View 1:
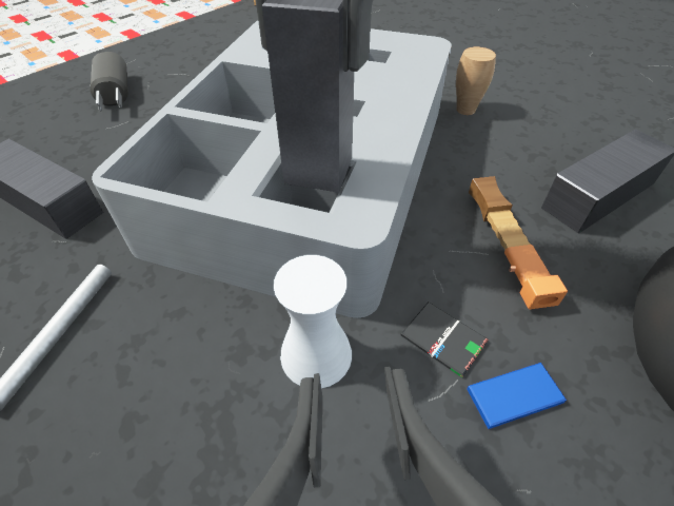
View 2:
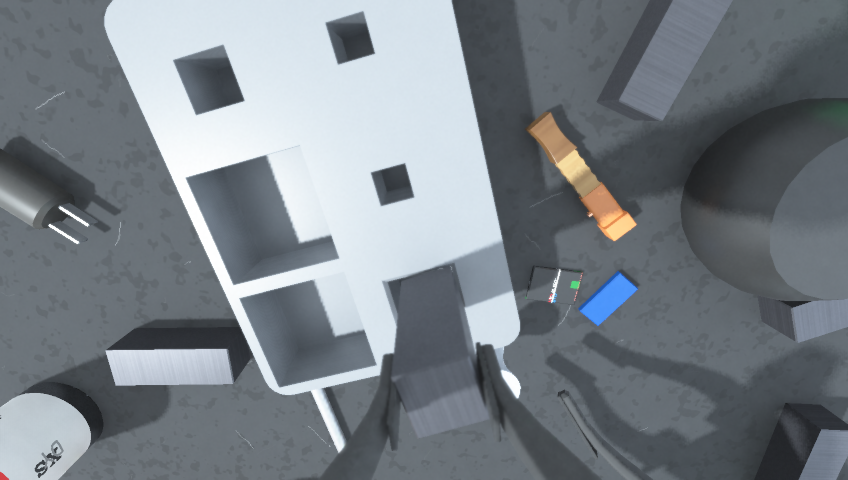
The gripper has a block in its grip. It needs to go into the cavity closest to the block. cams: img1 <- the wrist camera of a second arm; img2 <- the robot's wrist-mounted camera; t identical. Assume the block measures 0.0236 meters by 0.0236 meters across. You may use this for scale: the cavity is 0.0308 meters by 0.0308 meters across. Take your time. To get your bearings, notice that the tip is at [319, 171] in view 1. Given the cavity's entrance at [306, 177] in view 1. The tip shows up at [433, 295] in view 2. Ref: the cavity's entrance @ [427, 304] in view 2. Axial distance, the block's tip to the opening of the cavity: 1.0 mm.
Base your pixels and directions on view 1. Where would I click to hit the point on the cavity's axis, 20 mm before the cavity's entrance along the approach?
[303, 137]

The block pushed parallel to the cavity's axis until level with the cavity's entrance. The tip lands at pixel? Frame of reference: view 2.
[433, 294]

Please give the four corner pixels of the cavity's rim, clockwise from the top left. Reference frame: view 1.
[286, 150], [351, 163], [329, 209], [258, 193]

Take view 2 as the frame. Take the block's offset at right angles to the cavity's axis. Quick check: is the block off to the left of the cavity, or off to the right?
It's off to the right.

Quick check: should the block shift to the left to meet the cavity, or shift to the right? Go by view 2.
It should shift to the left.

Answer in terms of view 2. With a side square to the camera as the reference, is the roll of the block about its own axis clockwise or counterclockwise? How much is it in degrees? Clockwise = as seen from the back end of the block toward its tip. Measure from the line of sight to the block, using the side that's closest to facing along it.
14.0° counterclockwise

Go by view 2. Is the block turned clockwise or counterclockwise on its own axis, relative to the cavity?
counterclockwise

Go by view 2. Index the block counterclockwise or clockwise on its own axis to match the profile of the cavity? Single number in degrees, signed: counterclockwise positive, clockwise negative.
-3.9

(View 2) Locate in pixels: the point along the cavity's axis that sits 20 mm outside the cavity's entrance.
[428, 326]

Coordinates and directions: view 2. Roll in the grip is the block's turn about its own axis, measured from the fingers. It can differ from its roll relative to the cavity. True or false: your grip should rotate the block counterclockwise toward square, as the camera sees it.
False

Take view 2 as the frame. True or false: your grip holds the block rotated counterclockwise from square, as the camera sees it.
True

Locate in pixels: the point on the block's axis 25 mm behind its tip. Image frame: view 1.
[316, 119]

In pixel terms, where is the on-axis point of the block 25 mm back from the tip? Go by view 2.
[435, 322]

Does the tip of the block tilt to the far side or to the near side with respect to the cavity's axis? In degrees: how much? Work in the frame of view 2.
0.0°

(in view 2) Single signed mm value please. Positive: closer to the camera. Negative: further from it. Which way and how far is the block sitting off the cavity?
5.2

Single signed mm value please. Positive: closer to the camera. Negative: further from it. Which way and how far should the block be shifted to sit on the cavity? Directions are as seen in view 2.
-5.2

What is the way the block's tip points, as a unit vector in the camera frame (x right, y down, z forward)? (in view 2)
[0.00, -0.30, 0.95]

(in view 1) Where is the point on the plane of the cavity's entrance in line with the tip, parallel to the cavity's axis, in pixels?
[319, 173]

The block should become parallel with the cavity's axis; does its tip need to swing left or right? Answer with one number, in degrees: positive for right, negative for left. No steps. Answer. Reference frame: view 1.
0.0
